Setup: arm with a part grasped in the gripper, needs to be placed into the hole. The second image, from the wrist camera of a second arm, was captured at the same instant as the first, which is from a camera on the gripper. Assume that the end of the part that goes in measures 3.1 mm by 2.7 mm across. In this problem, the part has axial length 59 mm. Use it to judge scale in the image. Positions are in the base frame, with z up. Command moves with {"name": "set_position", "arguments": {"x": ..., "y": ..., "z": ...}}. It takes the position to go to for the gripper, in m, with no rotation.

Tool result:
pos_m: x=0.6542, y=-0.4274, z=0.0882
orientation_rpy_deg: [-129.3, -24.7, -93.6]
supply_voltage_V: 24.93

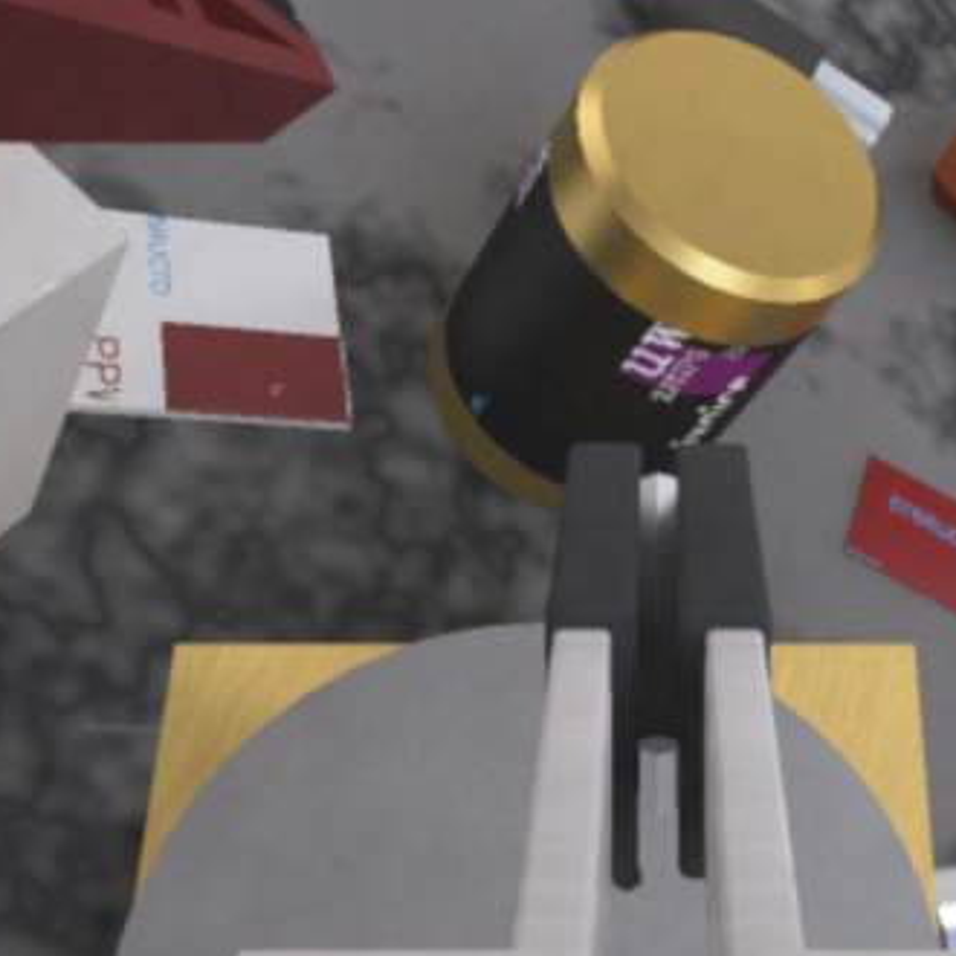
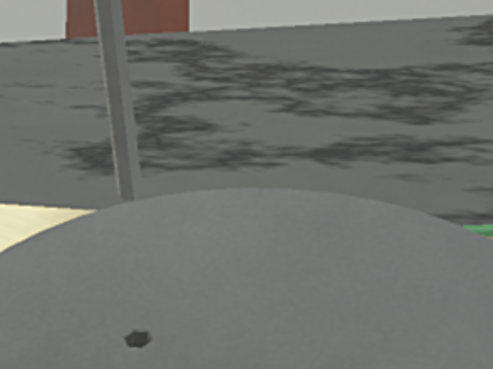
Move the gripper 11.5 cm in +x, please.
{"name": "set_position", "arguments": {"x": 0.7692, "y": -0.4274, "z": 0.0882}}
